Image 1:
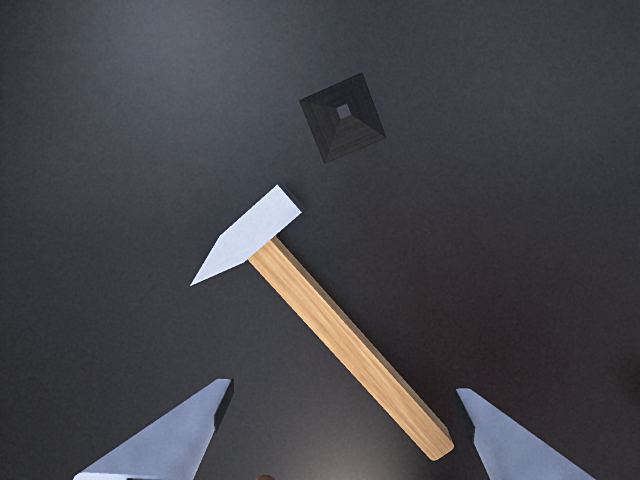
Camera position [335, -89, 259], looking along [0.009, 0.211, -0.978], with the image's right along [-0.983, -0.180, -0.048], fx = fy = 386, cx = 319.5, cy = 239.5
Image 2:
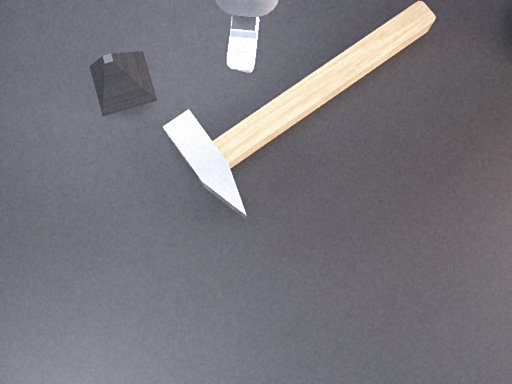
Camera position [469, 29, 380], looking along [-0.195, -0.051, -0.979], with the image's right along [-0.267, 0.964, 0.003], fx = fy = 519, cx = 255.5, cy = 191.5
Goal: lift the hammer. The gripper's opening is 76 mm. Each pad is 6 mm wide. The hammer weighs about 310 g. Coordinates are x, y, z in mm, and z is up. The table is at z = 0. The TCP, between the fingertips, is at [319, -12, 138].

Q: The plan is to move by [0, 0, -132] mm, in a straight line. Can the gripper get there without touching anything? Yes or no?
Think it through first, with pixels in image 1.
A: Path of the gripper's tip: [341, 390] to [340, 277]
Height above the table: 138 mm to 6 mm
After 121 mm, a finger hits the hammer at [281, 276].
Answer: No
